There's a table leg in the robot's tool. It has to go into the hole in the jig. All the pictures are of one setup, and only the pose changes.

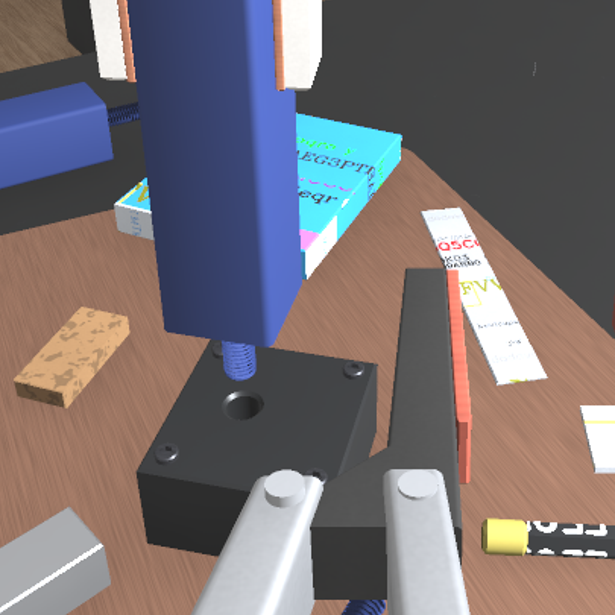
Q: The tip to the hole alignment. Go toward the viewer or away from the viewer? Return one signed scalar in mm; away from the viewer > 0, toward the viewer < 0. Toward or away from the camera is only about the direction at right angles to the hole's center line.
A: 0.0
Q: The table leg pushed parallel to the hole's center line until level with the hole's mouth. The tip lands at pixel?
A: [242, 405]

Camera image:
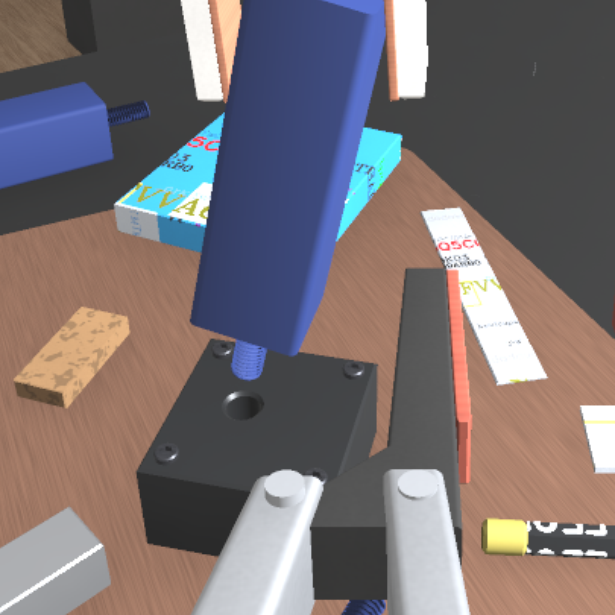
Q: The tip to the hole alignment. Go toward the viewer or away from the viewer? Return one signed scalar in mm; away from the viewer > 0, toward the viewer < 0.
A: -1.9
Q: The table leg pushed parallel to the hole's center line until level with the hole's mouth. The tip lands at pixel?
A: [248, 399]

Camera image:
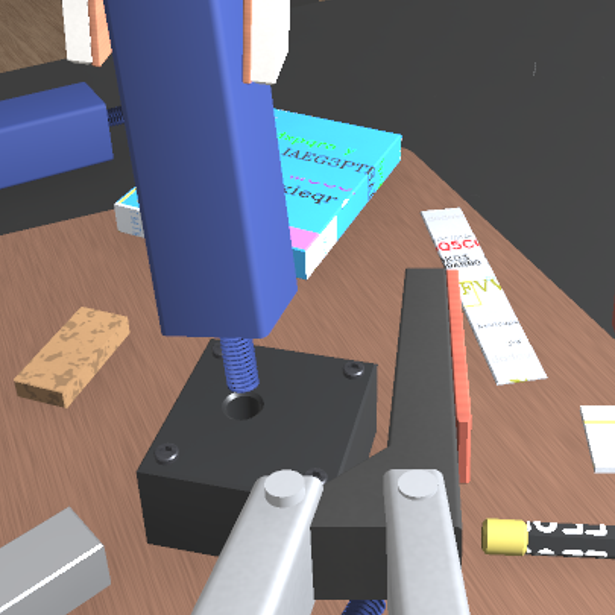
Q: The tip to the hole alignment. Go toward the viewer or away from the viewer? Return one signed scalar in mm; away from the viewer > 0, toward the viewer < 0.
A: 2.5
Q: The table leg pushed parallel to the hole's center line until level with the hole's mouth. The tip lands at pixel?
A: [245, 411]

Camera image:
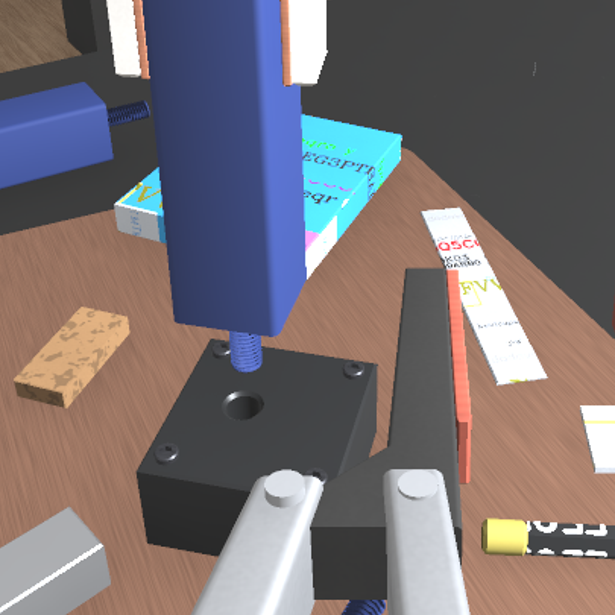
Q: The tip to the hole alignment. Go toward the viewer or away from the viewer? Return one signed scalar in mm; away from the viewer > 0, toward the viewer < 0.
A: -6.7
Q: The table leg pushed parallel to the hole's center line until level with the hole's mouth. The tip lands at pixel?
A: [248, 386]

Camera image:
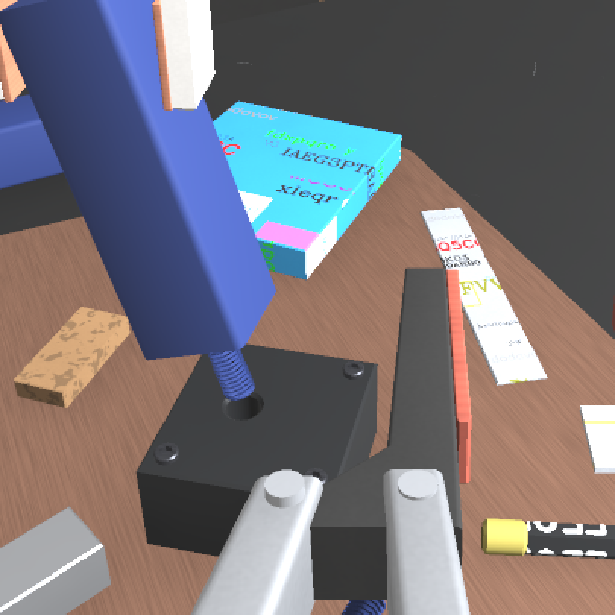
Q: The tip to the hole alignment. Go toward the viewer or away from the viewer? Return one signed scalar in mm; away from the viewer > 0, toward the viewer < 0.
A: 1.3
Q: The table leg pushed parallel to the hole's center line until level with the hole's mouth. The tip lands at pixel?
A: [241, 409]

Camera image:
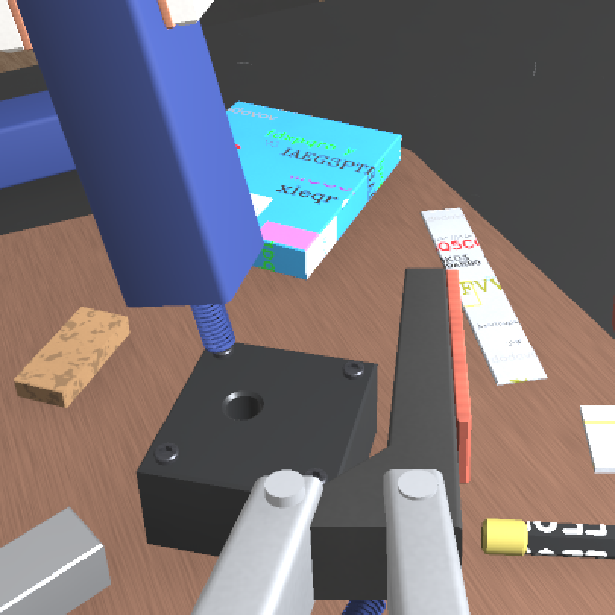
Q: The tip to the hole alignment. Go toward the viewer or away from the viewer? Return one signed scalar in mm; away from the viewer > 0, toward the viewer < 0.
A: -1.1
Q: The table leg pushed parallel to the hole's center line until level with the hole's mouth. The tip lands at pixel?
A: [225, 404]

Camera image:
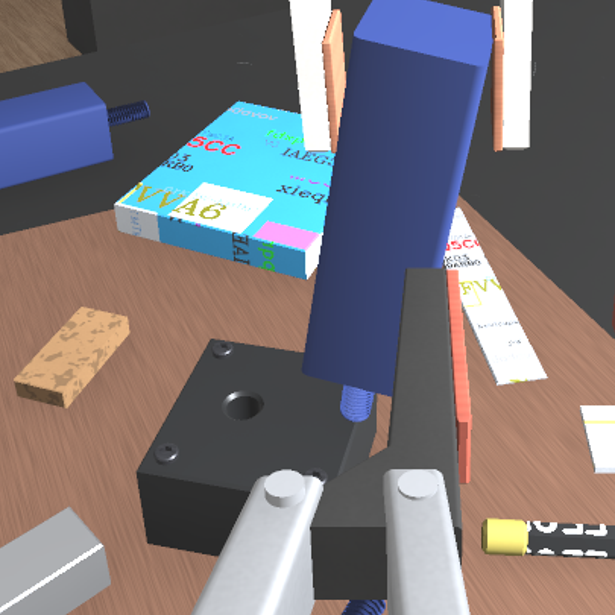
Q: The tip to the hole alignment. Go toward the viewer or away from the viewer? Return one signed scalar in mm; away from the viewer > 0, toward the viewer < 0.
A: 6.5
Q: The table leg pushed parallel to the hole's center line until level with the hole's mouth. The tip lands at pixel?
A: [354, 416]

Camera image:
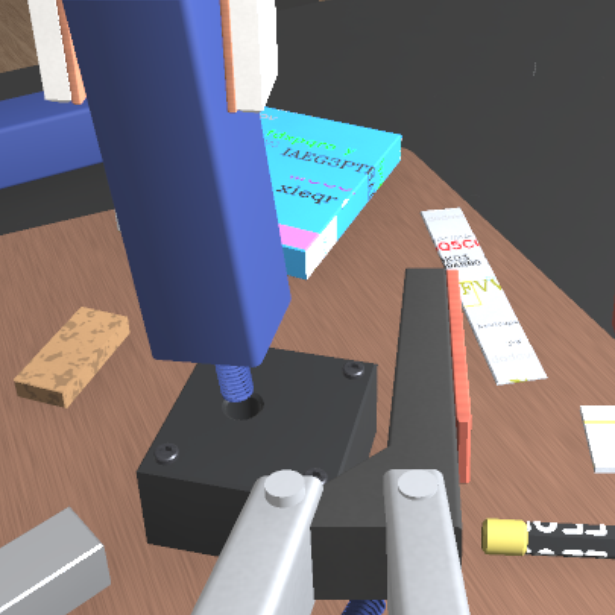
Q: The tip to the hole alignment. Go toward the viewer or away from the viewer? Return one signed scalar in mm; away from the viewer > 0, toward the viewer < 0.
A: 4.9
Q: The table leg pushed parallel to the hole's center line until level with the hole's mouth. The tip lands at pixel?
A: [239, 419]
